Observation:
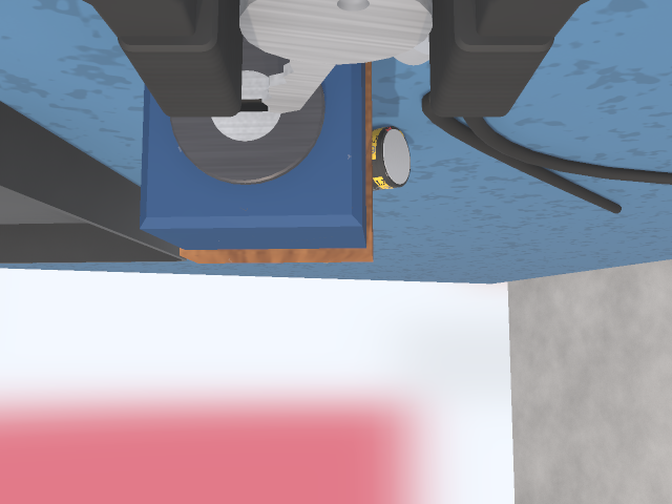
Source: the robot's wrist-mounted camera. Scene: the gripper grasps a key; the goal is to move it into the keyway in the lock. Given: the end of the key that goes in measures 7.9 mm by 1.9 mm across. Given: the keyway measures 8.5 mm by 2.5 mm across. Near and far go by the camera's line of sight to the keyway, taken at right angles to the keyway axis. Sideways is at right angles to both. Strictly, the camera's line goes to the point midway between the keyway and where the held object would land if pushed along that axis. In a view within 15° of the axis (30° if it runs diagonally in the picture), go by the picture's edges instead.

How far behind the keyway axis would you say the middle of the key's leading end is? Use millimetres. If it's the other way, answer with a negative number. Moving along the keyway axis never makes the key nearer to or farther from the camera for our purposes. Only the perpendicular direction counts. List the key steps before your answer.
Tip at (275, 107), keyway at (245, 105)
Gap along the axis ≈ 2.0 mm
Pushed straight in, it lands at (277, 111)
Its miss has a component of 19.4 px toward the viewer
Scale that way ≈ 5.03 px/mm
Offset = 19.4 / 5.03 = 3.9 mm
Answer: -3.9
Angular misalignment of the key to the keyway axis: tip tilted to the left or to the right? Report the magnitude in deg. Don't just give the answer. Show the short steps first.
Tip at (275, 107)
30 mm back along its center line: (316, 47)
If it were straight, that would be at (244, 40)
The difference has a component of 60.3 px to the right
At about 6.83 px/mm, that's 60.3 / 6.83 = 8.8 mm
Its back end leans asin(8.8 / 30) = 17° that way, so its tip points to the left
Answer: left, 17°
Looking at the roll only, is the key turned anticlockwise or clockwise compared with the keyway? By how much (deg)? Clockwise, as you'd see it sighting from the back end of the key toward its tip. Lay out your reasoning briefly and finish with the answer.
Across its tip, its midline runs from (269, 107) to (281, 108)
Matched to the keyway, that would run from (269, 107) to (281, 108)
So it's rolled about 0°
Answer: 0°
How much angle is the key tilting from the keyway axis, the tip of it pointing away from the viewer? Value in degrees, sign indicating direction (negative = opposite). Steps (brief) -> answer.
Tip at (275, 107)
30 mm back along its center line: (316, 47)
If it were straight, that would be at (244, 40)
The difference has a component of 34.2 px toward the viewer
At about 6.48 px/mm, that's 34.2 / 6.48 = 5.3 mm
Its back end leans asin(5.3 / 30) = 10° that way, so its tip points away from the viewer
Answer: +10
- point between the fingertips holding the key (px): (336, 36)
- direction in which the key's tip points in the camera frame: [-0.28, 0.10, 0.96]
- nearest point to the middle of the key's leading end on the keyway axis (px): (243, 102)
